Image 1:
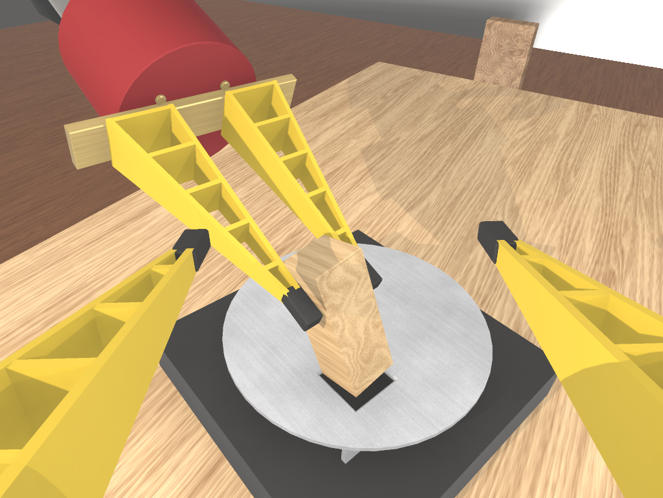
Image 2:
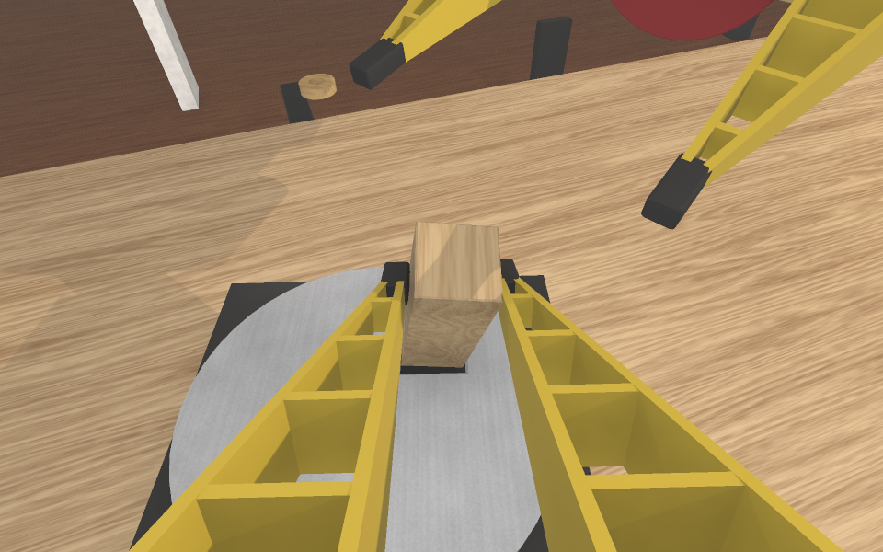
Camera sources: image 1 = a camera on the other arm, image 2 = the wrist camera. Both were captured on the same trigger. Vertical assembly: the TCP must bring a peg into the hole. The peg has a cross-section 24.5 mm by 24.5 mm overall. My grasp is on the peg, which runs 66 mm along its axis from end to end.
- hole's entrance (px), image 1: (356, 375)
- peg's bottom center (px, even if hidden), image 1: (357, 369)
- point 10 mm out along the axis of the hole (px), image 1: (358, 362)
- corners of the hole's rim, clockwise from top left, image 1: (318, 373), (357, 345), (395, 378), (356, 410)
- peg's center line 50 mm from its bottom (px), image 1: (330, 285)
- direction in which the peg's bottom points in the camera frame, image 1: [0.26, 0.83, 0.49]
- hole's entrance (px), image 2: (432, 344)
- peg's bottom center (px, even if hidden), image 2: (432, 337)
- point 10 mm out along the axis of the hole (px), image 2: (431, 330)
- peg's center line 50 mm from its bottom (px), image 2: (450, 284)
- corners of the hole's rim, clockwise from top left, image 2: (401, 320), (462, 319), (466, 371), (399, 373)
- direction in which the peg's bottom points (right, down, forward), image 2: [-0.12, 0.43, 0.89]
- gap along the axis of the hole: 5.2 mm
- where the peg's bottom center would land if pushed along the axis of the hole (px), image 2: (432, 344)
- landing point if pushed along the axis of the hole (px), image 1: (356, 375)
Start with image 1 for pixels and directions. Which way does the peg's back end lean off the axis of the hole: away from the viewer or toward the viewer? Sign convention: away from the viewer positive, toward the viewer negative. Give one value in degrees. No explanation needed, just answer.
+5
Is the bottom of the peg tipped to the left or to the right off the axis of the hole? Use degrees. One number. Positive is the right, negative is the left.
+18
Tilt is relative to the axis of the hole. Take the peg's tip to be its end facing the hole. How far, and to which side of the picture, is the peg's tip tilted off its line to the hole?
18° to the right
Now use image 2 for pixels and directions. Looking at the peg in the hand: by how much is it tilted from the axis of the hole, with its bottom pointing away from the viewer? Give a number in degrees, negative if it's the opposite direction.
+17
